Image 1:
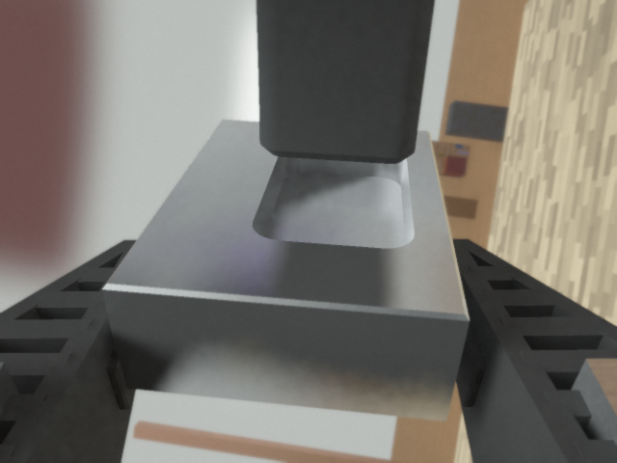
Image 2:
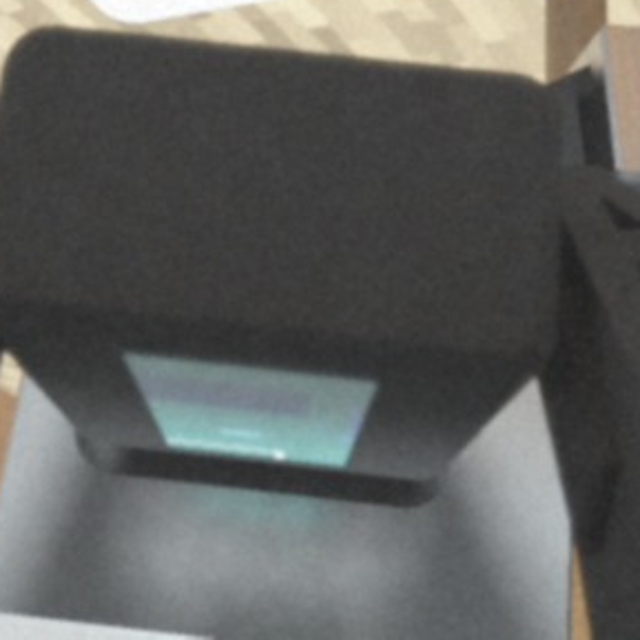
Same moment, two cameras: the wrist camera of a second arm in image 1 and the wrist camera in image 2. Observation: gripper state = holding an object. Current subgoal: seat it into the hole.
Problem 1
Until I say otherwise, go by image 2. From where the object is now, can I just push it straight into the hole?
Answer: Yes. It's lined up and straight, so slide it straight in.

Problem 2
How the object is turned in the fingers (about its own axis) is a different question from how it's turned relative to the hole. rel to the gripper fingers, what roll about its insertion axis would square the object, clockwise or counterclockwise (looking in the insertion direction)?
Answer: counterclockwise
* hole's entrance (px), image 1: (339, 181)
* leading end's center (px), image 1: (342, 117)
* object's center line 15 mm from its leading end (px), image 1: (349, 2)
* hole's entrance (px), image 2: (268, 379)
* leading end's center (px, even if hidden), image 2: (269, 357)
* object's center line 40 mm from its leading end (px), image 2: (268, 217)
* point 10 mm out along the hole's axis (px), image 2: (268, 357)
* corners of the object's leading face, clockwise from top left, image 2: (115, 254), (444, 291), (432, 467), (86, 427)
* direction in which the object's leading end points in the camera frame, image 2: [-0.01, 0.38, 0.93]
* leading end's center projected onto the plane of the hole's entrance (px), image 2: (269, 379)
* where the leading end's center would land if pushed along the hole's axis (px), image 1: (338, 181)
